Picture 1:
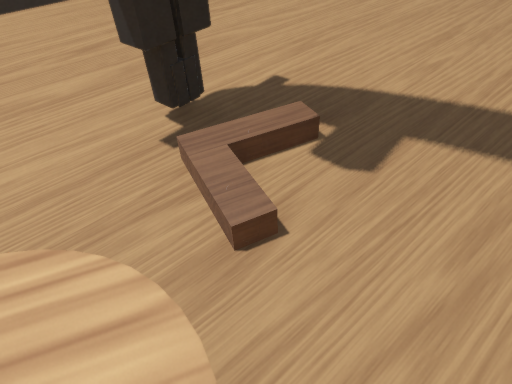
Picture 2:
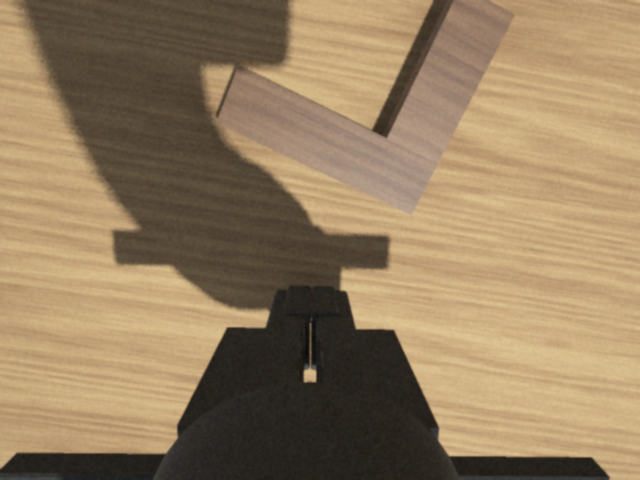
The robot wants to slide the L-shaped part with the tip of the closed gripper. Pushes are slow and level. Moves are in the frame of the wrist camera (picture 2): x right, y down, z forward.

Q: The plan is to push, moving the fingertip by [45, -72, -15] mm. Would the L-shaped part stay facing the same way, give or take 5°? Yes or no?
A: No
